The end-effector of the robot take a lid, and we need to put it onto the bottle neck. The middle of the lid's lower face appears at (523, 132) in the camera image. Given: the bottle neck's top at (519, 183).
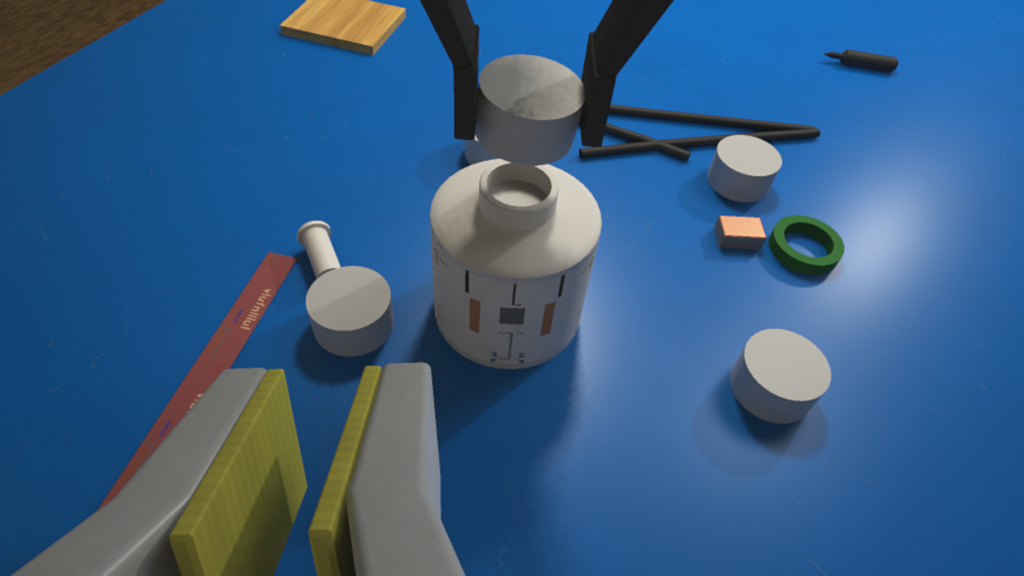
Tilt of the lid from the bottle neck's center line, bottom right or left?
Left
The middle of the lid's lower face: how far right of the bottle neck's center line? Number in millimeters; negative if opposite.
0.0
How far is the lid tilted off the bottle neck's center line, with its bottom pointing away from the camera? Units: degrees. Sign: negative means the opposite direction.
+1
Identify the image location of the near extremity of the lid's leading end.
(520, 165)
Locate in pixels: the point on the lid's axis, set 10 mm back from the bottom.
(528, 109)
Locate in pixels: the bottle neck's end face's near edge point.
(516, 210)
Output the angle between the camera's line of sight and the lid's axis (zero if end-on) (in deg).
52
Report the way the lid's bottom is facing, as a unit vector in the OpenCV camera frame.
[-0.14, 0.61, 0.78]
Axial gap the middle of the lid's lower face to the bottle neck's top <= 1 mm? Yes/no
No
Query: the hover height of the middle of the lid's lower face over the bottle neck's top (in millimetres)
23.8
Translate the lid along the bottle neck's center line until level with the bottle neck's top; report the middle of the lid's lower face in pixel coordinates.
(519, 182)
